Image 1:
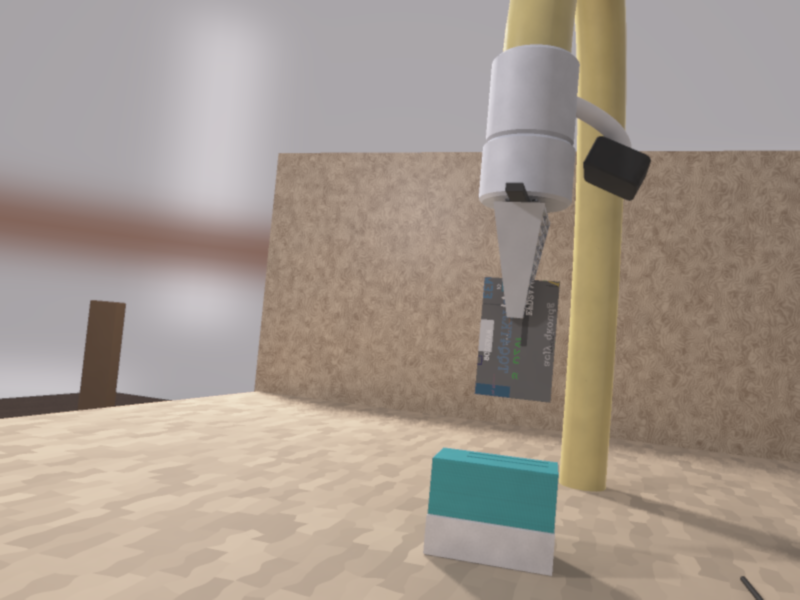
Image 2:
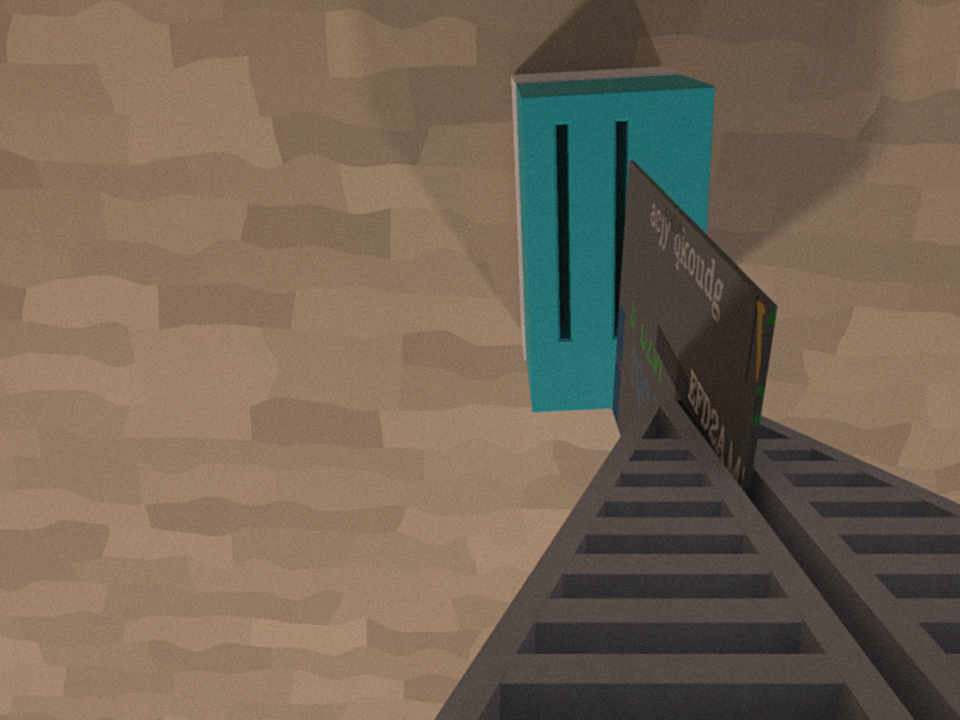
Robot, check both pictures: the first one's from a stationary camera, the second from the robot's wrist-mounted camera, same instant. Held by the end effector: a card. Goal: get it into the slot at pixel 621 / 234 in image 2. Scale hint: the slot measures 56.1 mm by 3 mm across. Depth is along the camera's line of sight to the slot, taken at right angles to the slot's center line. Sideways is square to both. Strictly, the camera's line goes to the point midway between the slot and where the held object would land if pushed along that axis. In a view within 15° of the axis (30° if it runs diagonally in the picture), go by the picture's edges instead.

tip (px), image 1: (511, 398)
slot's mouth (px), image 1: (507, 461)
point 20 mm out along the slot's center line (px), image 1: (509, 432)
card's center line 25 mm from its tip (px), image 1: (514, 363)
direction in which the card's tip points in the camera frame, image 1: [-0.09, 0.99, -0.05]
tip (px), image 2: (622, 292)
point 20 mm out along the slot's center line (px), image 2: (634, 256)
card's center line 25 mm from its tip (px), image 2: (643, 336)
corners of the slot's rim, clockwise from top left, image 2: (616, 121), (629, 120), (625, 336), (614, 337)
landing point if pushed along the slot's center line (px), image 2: (596, 239)
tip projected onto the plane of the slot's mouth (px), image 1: (506, 459)
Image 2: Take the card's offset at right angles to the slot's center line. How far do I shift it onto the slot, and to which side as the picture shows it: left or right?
6.0 mm to the right
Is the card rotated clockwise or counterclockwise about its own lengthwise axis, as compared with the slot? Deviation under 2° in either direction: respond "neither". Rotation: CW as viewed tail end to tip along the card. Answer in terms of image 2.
clockwise
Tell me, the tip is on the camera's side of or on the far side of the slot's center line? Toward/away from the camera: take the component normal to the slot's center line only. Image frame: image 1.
far side
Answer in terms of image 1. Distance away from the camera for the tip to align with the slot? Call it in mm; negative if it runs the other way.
-6.4
